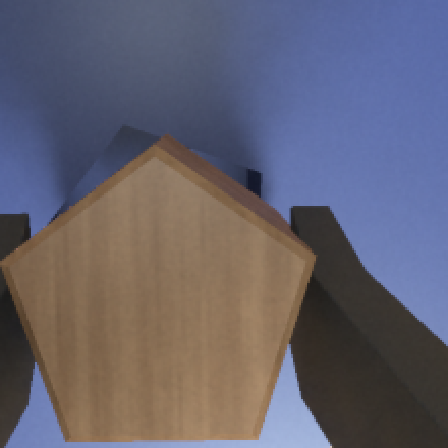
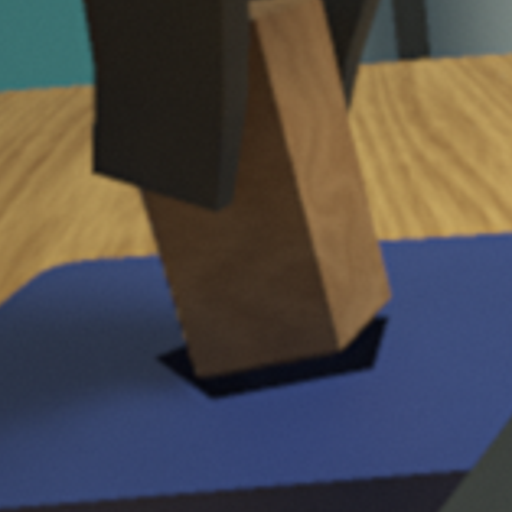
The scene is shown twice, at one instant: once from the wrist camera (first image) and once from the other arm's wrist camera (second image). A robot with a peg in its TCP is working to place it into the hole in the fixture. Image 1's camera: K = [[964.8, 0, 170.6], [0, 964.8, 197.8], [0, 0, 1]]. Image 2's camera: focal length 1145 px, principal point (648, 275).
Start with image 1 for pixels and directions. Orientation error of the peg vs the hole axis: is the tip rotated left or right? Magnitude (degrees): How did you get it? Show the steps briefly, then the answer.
Tip at (169, 245)
50 mm back along its center line: (160, 296)
If it were straight, that would be at (173, 334)
The difference has a component of 12.6 px left
At about 7.38 px/mm, that's 12.6 / 7.38 = 1.7 mm
Its tail end leans asin(1.7 / 50) = 2° that way, so its tip points right
=> 2 degrees right
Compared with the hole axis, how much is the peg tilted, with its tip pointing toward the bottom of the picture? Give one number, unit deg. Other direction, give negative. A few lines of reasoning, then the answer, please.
Tip at (169, 245)
50 mm back along its center line: (160, 296)
If it were straight, that would be at (173, 334)
The difference has a component of 37.0 px toward the top of the picture
At about 7.07 px/mm, that's 37.0 / 7.07 = 5.2 mm
Its tail end leans asin(5.2 / 50) = 6° that way, so its tip points toward the bottom of the picture
=> +6
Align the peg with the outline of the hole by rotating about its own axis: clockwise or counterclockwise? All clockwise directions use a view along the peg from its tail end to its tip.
Counterclockwise
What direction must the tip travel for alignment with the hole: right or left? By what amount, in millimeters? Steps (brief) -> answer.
Tip at (169, 245), hole at (159, 241)
Gap along the axis ≈ 2.2 mm
Pushed straight in, it lands at (169, 242)
Its miss has a component of 10.3 px right
Scale that way ≈ 5.3 px/mm
Offset = 10.3 / 5.3 = 1.9 mm
=> 1.9 mm left
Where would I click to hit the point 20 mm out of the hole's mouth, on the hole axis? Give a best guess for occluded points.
(159, 269)
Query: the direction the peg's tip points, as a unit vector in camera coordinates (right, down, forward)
[0.02, -0.09, 1.00]
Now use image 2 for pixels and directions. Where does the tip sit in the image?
(285, 333)
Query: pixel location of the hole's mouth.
(280, 348)
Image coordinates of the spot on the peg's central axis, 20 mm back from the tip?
(257, 234)
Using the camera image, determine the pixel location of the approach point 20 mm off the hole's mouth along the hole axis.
(265, 247)
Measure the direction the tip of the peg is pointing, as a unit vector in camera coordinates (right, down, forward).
[0.14, 0.93, 0.34]
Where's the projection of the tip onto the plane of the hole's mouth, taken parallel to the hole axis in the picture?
(286, 344)
